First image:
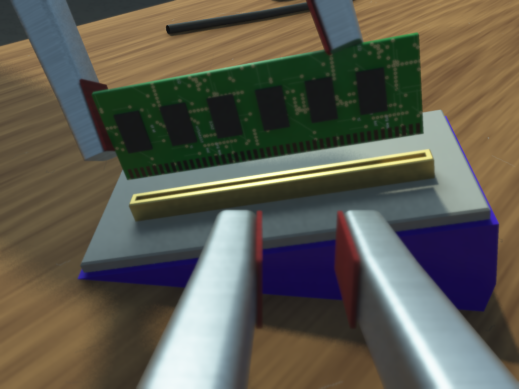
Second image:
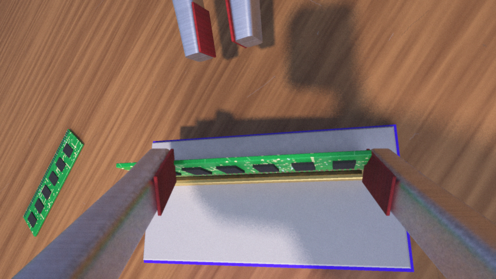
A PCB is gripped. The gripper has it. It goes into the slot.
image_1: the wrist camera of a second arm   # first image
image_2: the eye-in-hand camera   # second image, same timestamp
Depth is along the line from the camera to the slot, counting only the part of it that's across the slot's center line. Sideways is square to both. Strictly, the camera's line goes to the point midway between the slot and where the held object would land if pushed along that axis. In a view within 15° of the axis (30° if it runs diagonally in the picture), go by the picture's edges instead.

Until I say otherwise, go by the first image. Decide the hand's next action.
It's lined up and straight, so slide it straight in.
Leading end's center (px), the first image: (269, 156)
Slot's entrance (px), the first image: (274, 177)
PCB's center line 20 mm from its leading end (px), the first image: (255, 98)
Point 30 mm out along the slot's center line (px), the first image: (254, 90)
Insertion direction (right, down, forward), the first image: [0.21, 0.80, 0.57]
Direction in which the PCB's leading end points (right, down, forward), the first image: [0.21, 0.80, 0.56]
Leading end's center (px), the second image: (251, 172)
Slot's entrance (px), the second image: (255, 175)
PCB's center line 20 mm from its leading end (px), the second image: (239, 164)
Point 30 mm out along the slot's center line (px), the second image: (237, 163)
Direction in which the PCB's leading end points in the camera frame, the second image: [0.25, 0.24, 0.94]
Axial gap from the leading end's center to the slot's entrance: 0.78 cm
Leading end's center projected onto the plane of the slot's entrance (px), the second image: (255, 174)
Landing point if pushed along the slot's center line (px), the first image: (274, 177)
